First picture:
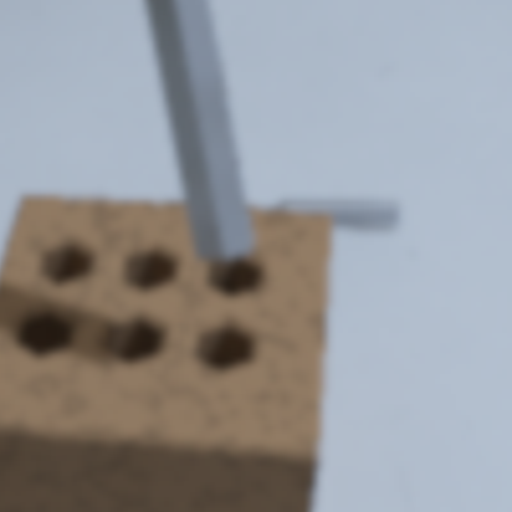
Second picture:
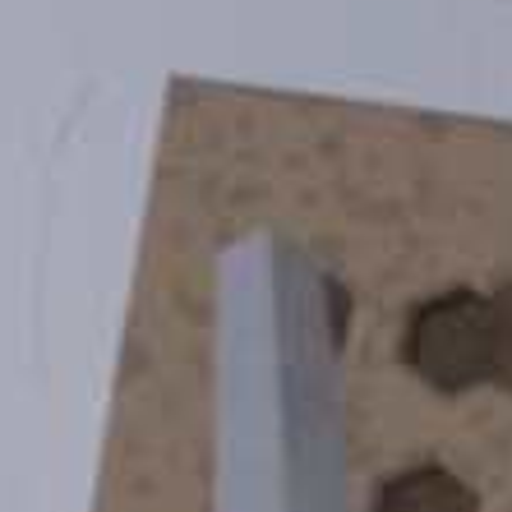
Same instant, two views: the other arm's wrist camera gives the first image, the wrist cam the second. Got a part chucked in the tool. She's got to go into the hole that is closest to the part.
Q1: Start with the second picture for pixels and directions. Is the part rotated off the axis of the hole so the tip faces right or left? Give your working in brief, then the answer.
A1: Tip at (267, 280)
50 mm back along its center line: (279, 502)
If it were straight, that would be at (149, 163)
The difference has a component of 115.9 px right
At about 15.93 px/mm, that's 115.9 / 15.93 = 7.3 mm
Its back end leans asin(7.3 / 50) = 8° that way, so its tip points left
=> Left
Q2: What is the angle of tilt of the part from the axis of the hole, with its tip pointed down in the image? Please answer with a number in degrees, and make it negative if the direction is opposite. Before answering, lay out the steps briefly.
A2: Tip at (267, 280)
50 mm back along its center line: (279, 502)
If it were straight, that would be at (149, 163)
The difference has a component of 331.4 px down in the image
At about 16.05 px/mm, that's 331.4 / 16.05 = 20.6 mm
Its back end leans asin(20.6 / 50) = 24° that way, so its tip points up in the image
=> -24
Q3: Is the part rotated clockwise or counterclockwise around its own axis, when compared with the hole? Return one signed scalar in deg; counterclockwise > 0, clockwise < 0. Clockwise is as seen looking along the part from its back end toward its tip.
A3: +8
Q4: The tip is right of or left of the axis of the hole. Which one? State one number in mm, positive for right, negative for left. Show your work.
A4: Tip at (267, 280), hole at (300, 314)
Gap along the axis ≈ 20.1 mm
Pushed straight in, it lands at (299, 313)
Its miss has a component of 1.1 px left
Scale that way ≈ 11.13 px/mm
Offset = 1.1 / 11.13 = 0.1 mm
=> -0.1
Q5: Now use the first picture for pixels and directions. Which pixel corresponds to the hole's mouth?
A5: (223, 343)
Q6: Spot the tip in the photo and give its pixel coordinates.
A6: (225, 251)
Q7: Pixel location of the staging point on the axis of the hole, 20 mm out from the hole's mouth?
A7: (224, 251)
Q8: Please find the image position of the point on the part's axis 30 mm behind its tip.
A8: (186, 46)
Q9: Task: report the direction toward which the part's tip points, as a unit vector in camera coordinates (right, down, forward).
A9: [0.18, 0.85, 0.50]
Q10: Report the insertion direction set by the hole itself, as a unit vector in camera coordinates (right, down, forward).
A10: [0.00, 0.58, 0.81]
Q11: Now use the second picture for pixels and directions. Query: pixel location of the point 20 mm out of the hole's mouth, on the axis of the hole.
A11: (268, 282)
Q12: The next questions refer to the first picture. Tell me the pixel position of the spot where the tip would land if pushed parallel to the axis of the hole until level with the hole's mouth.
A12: (224, 344)
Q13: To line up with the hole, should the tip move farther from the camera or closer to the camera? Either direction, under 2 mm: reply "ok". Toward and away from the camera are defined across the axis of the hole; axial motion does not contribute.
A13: ok
